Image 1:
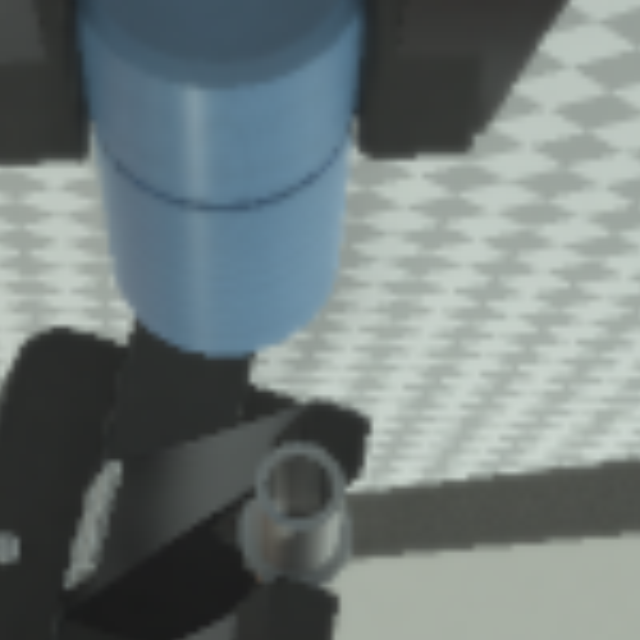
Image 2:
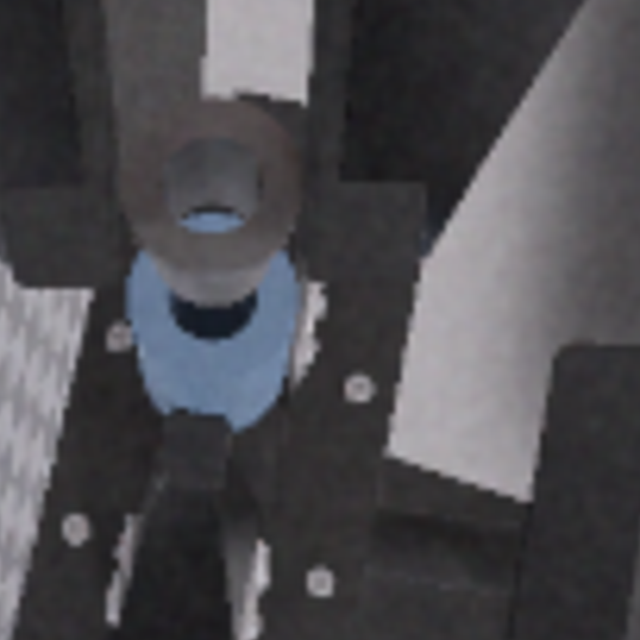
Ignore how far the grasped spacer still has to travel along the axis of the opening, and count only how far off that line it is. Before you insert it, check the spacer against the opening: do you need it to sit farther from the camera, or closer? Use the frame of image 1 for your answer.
Farther

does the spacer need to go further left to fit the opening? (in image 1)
yes
